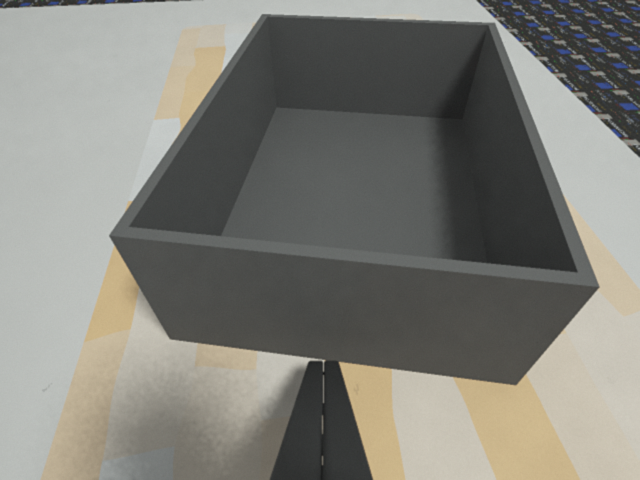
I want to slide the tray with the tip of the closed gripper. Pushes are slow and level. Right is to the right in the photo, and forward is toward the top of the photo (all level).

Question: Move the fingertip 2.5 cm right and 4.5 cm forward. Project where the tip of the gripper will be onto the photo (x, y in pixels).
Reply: [385, 258]

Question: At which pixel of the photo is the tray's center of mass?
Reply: [357, 170]

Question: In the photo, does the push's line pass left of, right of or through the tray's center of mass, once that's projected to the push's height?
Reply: Right of it

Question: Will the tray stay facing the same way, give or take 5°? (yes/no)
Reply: no

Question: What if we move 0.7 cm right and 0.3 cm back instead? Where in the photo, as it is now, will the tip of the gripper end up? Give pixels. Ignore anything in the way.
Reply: [344, 373]

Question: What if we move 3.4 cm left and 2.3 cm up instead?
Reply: [203, 330]

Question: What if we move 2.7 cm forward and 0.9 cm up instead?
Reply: [322, 281]
